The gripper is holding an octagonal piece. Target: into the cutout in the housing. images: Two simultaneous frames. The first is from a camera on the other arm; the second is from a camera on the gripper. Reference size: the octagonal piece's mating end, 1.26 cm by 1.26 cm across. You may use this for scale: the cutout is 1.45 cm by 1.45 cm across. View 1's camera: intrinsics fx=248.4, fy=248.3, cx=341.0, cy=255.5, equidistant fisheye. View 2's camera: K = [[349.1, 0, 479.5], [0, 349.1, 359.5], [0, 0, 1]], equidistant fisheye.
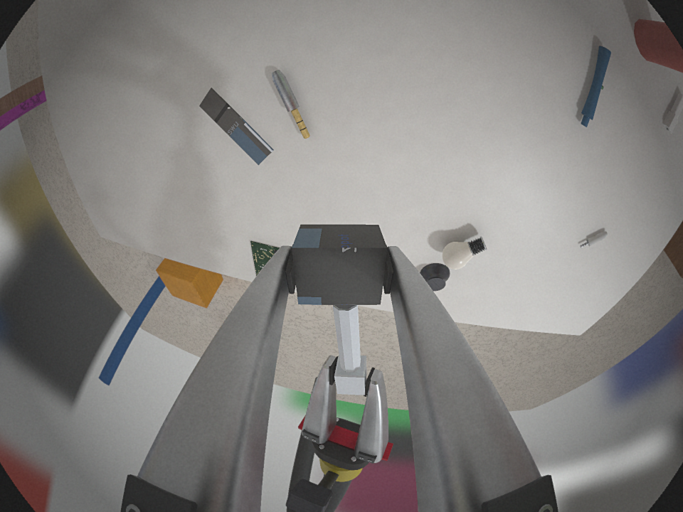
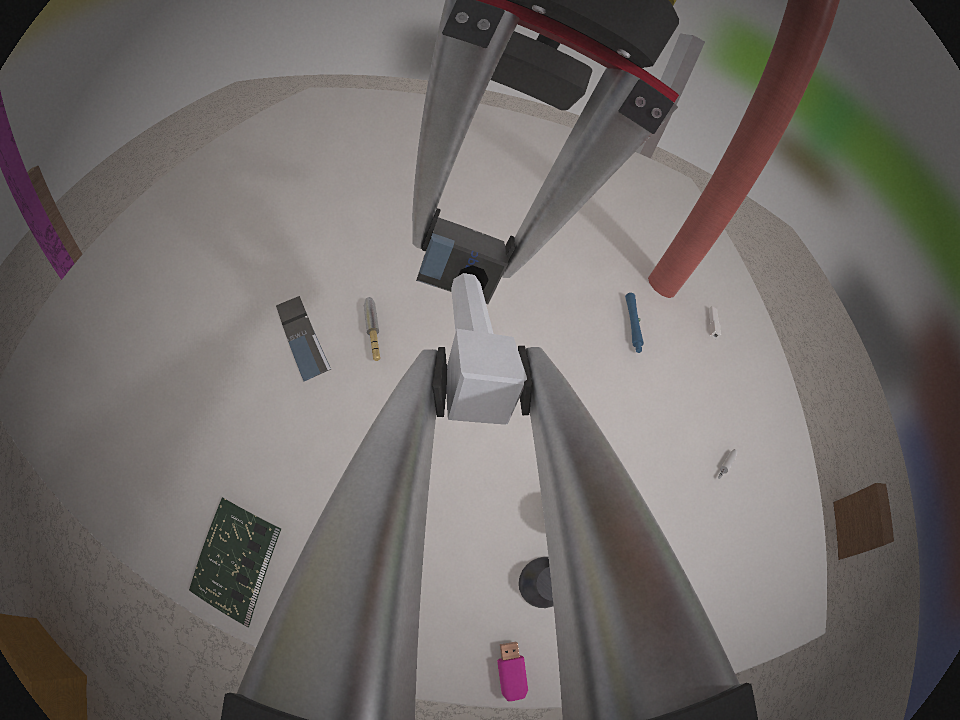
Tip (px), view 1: (345, 302)
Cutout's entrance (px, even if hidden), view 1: (351, 289)
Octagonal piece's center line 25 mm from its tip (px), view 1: (348, 336)
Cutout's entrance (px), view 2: (472, 279)
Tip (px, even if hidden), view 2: (465, 285)
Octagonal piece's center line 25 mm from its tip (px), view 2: (470, 313)
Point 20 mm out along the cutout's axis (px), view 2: (471, 301)
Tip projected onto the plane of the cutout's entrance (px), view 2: (466, 277)
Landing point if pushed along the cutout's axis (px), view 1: (345, 289)
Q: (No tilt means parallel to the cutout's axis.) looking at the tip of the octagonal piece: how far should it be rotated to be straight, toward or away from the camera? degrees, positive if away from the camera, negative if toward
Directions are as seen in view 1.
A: -4.1°
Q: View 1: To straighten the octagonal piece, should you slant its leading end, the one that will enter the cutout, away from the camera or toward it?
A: toward
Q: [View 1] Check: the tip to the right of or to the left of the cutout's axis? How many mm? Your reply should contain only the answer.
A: Left, 3.2 mm
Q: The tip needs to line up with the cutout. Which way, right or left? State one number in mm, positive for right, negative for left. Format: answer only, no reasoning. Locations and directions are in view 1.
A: 3.2
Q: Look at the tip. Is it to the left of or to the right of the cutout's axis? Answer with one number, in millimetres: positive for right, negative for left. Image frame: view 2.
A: -3.0
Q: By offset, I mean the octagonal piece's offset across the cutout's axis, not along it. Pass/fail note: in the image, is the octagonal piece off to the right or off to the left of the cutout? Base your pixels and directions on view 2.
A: Off to the left
